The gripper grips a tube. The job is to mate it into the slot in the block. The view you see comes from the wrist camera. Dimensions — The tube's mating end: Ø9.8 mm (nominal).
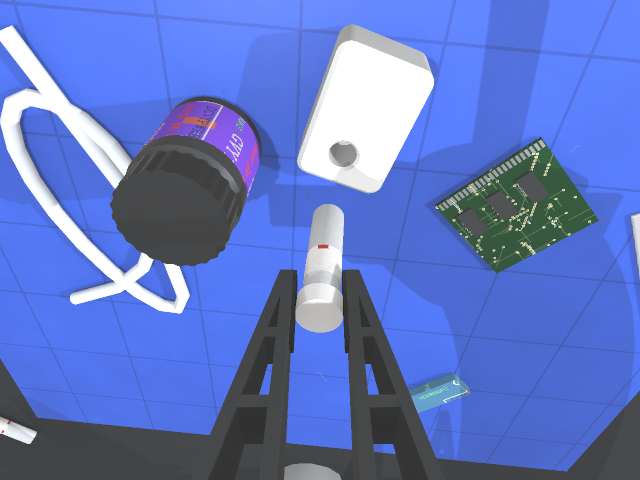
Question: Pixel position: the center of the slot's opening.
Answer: [342, 156]

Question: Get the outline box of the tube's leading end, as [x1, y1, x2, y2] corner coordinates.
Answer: [314, 203, 342, 226]

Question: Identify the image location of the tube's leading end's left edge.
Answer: [314, 214]

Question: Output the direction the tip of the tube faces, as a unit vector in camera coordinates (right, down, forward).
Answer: [0.07, -0.63, 0.78]

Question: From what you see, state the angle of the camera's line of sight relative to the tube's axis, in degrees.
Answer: 35 degrees

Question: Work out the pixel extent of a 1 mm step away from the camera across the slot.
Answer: 2.5

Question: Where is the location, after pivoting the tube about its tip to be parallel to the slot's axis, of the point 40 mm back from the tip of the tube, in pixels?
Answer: [319, 309]

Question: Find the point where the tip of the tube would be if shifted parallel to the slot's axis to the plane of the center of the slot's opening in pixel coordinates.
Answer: [333, 164]

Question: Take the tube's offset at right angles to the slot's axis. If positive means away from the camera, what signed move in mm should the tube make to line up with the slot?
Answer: -4 mm

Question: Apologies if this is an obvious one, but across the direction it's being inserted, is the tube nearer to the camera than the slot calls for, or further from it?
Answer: further

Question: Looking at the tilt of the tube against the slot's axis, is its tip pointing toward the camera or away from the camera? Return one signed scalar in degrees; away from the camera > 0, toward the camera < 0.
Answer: 1

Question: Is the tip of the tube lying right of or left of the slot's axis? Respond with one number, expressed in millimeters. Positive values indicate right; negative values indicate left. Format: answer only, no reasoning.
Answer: -3

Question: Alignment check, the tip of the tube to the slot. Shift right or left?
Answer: Right

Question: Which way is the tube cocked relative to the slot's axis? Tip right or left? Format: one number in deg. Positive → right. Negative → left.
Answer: 0

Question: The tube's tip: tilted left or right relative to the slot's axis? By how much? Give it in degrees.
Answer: 0 degrees
